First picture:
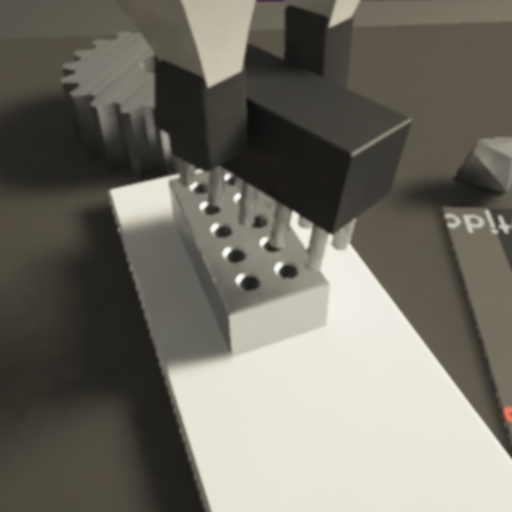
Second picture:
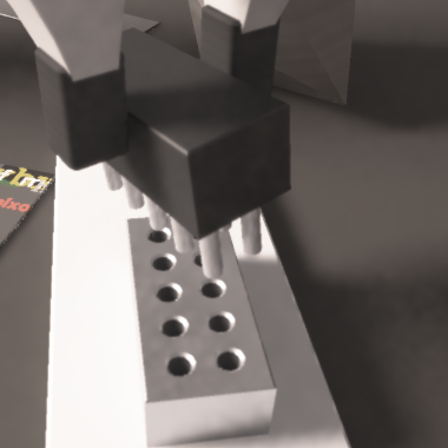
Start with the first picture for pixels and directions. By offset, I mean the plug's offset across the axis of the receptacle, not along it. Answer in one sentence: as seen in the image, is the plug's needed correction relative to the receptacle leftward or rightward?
Its needed correction is leftward.
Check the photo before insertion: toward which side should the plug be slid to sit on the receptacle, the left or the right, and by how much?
The left, 4.0 mm
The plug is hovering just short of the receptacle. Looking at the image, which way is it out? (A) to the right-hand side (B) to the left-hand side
A
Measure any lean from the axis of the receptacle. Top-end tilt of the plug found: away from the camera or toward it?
The top end is tilted 1.6° away from the camera.
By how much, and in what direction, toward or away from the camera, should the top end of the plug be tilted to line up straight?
1.6° toward the camera
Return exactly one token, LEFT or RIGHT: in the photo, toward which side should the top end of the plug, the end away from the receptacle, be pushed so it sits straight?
LEFT
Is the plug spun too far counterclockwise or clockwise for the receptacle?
Counterclockwise
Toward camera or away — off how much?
8.3 mm toward the camera.
